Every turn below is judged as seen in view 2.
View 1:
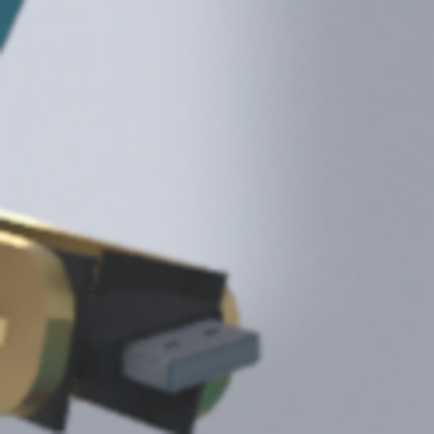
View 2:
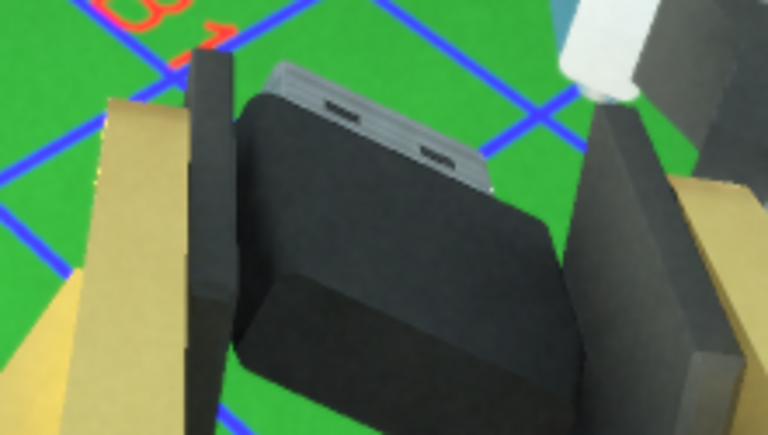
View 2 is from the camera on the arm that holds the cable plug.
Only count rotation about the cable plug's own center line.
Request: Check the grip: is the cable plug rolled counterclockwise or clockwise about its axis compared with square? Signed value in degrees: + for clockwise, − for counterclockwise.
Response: 19
